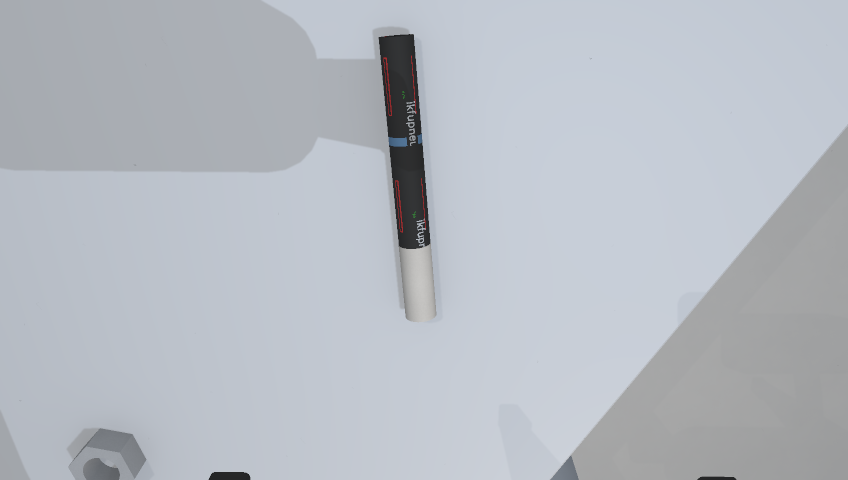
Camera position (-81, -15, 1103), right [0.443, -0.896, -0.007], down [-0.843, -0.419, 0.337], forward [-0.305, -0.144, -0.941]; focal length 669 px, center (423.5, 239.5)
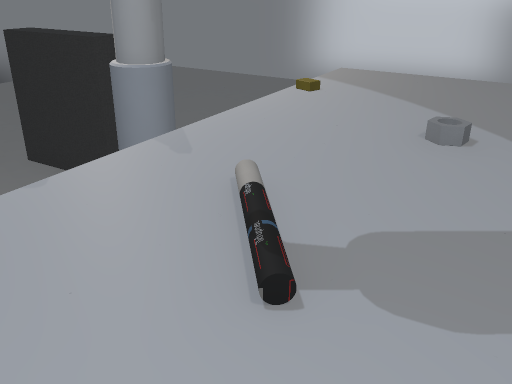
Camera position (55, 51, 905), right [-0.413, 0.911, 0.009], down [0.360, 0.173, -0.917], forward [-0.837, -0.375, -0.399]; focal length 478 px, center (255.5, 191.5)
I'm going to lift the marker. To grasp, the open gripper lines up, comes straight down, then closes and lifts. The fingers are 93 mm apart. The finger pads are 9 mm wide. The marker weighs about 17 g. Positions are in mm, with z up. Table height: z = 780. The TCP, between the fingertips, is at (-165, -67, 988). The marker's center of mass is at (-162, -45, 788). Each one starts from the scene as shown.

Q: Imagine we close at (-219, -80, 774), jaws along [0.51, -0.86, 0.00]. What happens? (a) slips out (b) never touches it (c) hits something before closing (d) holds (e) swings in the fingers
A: c

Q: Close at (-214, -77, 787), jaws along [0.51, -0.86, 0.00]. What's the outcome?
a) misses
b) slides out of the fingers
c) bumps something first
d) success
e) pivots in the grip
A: d

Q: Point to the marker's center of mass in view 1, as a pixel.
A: (409, 186)

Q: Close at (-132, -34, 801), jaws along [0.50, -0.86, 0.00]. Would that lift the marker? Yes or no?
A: No

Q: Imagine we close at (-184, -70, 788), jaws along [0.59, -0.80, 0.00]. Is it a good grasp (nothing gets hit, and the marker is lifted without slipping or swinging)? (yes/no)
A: yes

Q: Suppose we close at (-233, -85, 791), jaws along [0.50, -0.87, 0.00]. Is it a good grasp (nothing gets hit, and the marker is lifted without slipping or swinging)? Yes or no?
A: No

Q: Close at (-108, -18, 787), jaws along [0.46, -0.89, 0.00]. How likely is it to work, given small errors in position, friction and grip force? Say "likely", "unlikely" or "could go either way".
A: likely
